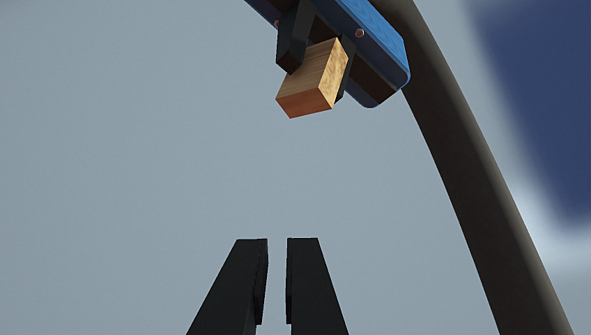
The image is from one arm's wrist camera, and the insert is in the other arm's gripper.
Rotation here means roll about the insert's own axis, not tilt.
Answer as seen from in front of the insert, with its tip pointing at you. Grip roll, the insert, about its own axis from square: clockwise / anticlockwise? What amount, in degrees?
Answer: 19° clockwise
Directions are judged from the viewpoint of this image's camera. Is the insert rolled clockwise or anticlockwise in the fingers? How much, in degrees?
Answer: 19° clockwise
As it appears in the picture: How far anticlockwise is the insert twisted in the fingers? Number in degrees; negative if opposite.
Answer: -19
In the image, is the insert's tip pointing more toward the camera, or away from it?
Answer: Toward
